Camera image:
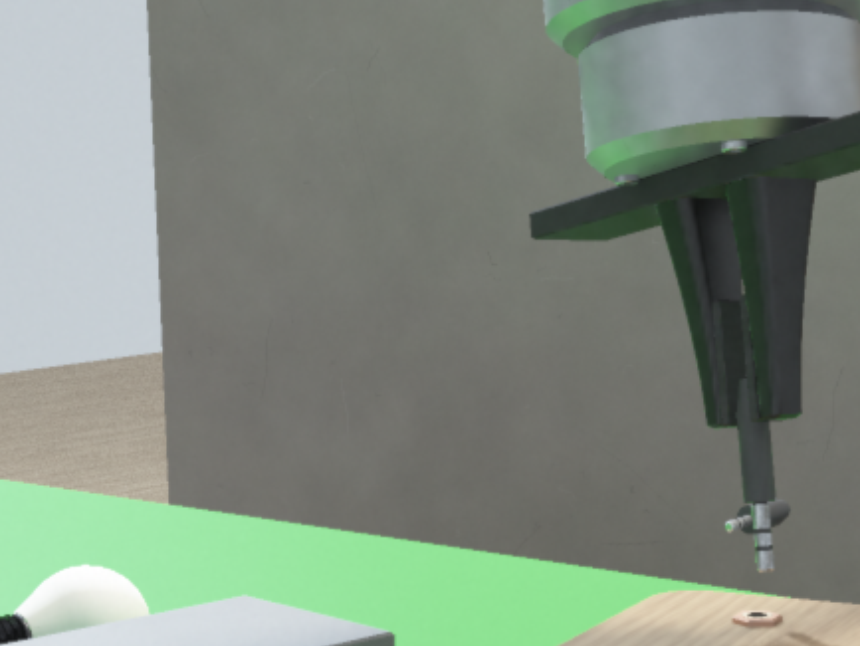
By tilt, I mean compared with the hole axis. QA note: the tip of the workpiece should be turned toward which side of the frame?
Left
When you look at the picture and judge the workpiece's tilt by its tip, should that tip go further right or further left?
The tip should go further left.
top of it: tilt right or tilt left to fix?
right
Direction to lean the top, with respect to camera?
Toward the camera.
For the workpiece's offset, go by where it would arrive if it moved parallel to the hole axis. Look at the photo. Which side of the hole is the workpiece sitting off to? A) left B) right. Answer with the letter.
B
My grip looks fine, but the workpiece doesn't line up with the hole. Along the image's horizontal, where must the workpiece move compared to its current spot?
To the left of it.
